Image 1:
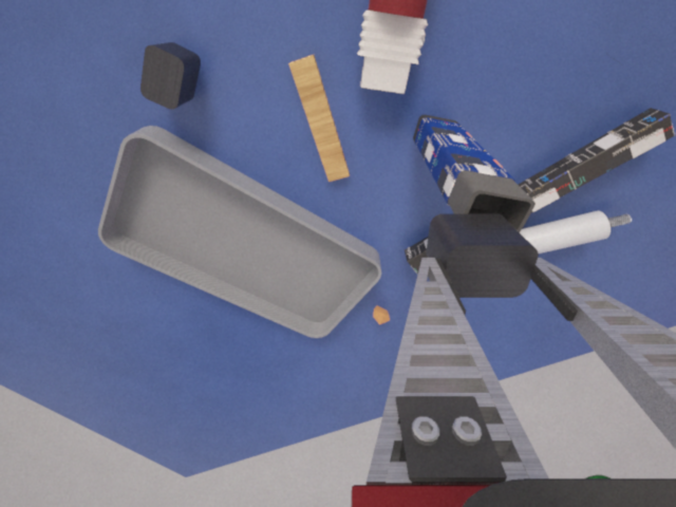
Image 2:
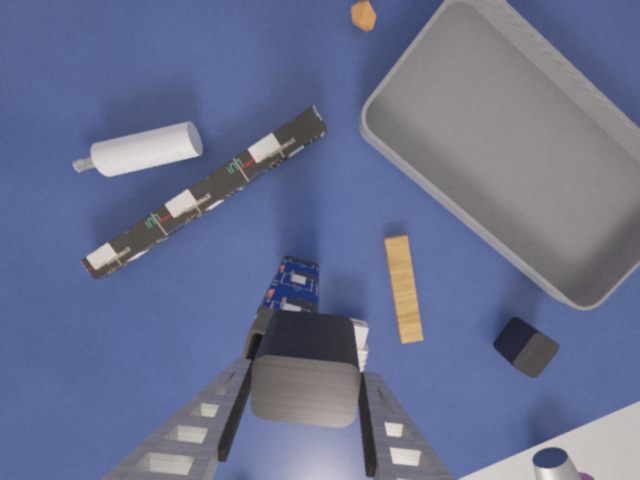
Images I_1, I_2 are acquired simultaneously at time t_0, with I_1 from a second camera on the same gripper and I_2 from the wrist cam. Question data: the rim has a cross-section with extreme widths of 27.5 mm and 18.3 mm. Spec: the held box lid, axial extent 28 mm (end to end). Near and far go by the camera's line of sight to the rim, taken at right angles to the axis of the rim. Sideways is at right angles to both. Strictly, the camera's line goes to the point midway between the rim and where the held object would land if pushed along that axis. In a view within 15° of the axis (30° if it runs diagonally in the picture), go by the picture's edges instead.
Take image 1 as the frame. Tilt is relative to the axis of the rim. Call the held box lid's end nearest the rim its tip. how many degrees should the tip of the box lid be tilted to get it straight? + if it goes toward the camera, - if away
+3°

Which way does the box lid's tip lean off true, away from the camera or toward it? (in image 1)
Away

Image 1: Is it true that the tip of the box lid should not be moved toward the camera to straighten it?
No

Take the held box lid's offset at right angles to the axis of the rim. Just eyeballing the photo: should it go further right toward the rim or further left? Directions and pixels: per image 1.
It should go further right.

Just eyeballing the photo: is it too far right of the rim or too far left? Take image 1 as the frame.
It's too far left.

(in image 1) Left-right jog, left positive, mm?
-16.0 mm

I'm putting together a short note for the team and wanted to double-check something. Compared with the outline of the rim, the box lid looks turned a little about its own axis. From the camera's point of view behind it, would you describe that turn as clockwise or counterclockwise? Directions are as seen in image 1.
Counterclockwise

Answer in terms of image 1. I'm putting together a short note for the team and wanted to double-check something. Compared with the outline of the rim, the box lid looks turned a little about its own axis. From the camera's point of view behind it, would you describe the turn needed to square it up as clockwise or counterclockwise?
Clockwise

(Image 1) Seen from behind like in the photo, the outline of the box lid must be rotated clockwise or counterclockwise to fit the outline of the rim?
clockwise

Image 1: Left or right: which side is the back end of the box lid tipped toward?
Right

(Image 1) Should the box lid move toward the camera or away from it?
toward

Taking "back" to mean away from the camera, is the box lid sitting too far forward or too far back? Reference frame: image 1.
too far back
